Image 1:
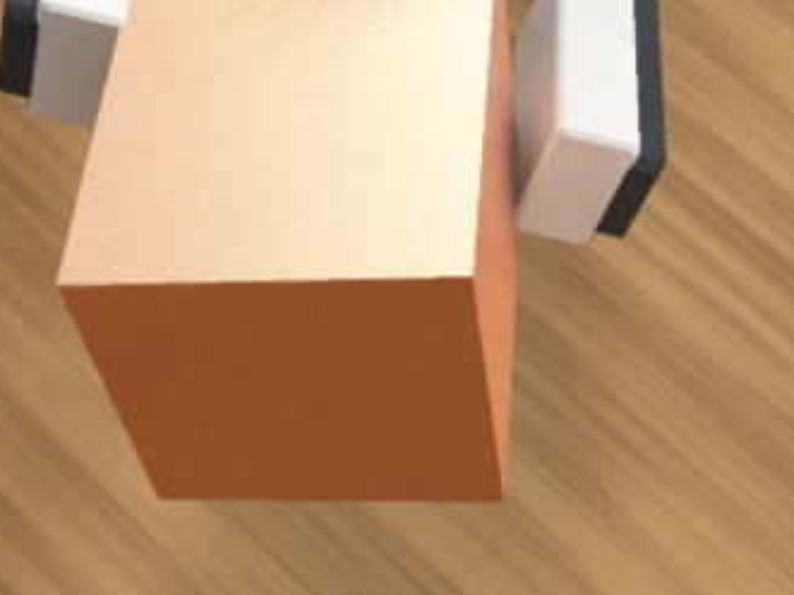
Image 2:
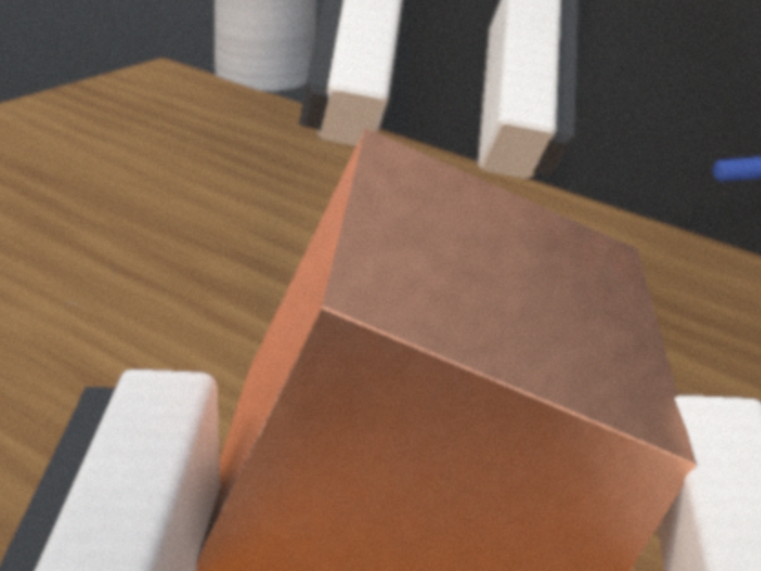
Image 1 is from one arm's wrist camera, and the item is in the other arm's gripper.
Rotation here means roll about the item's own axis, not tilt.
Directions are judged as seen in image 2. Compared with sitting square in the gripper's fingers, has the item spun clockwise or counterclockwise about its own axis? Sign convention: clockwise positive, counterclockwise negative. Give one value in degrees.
22.7
